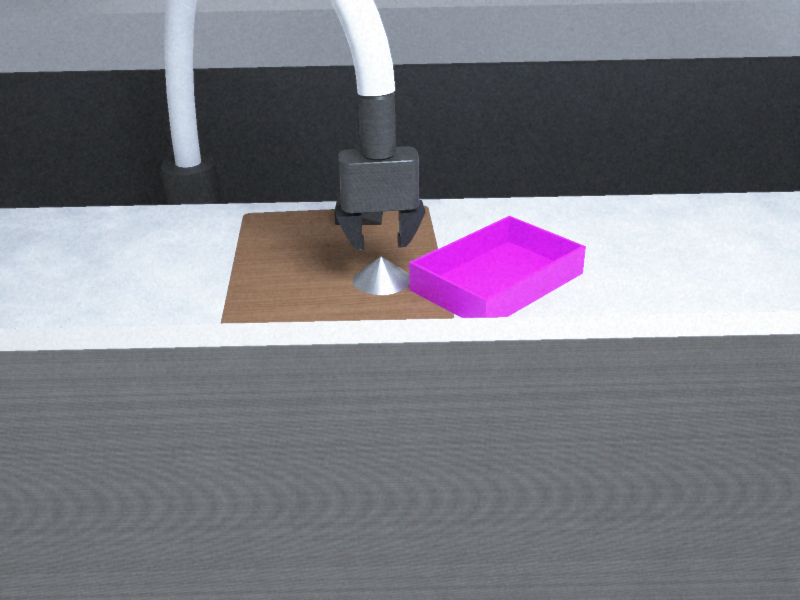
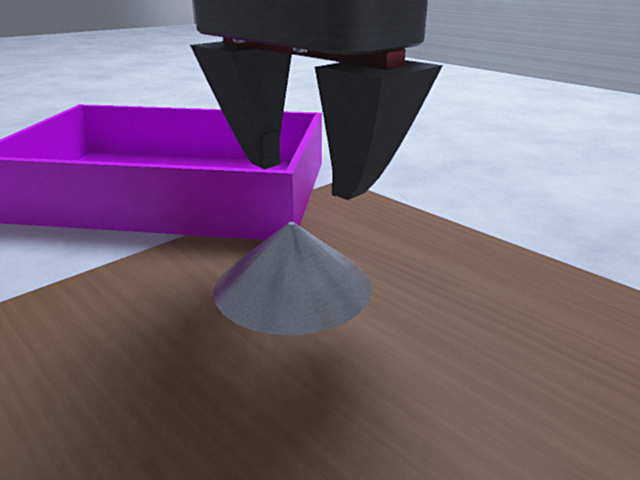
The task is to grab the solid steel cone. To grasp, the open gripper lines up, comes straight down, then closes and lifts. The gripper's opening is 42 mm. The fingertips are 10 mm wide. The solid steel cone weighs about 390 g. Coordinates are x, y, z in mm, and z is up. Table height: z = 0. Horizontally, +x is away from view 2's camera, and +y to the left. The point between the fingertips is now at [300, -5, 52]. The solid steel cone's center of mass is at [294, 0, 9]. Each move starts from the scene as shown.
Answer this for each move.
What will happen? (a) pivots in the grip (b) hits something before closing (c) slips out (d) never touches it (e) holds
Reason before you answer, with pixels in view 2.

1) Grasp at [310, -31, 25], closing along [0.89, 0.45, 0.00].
Open fingertips: [337, 206] and [381, 241]
Their height above the table: 25 mm
Way in: clear.
Between the pads: nothing. They close 19 mm short of it.
Answer: d

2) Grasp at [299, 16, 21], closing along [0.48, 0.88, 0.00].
Open fingertips: [223, 231] and [298, 251]
Their height above the table: 21 mm
Way in: a finger hits the solid steel cone at [303, 234].
Answer: b
